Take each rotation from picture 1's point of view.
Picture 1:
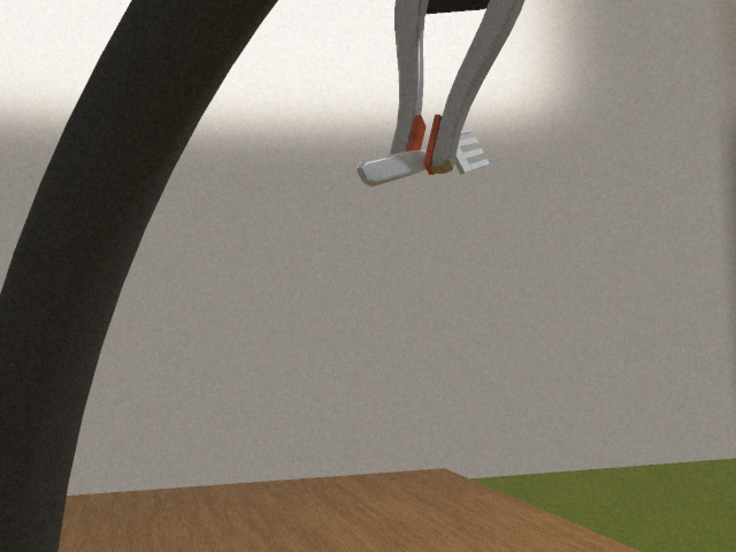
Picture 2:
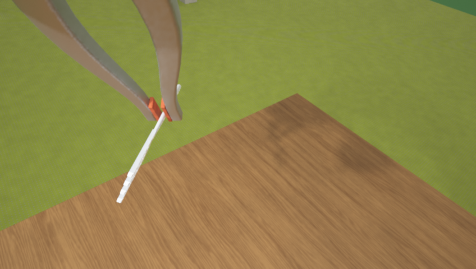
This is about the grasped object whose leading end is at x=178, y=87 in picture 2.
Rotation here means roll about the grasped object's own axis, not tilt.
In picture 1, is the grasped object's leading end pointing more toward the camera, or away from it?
Toward
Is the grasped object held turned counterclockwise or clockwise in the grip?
Counterclockwise
